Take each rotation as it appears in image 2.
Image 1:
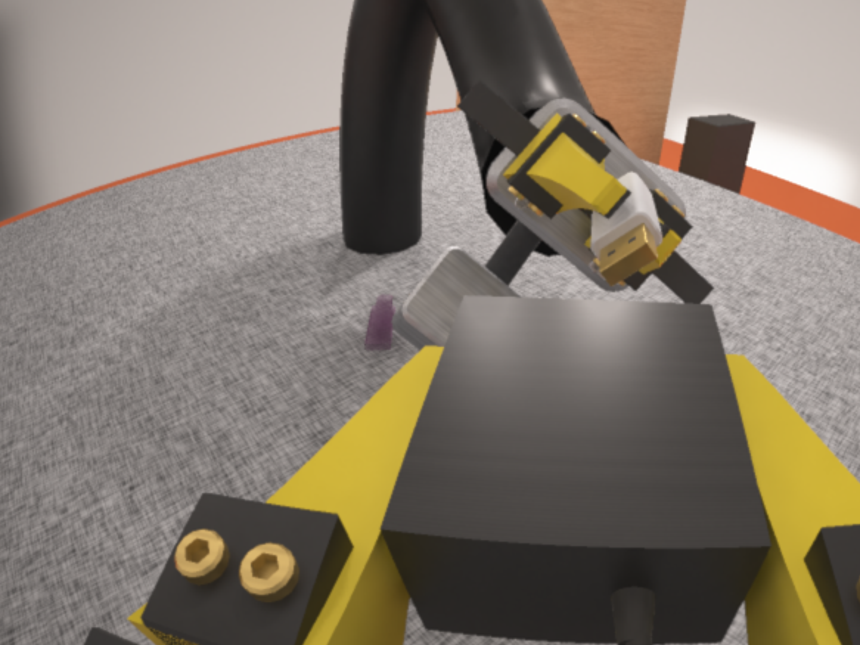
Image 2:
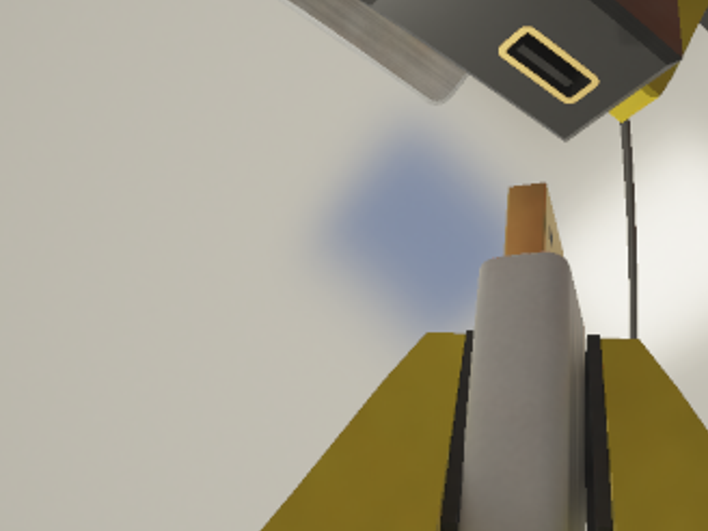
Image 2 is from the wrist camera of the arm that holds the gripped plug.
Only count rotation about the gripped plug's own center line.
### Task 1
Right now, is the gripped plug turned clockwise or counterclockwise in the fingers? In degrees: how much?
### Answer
Counterclockwise, 12°
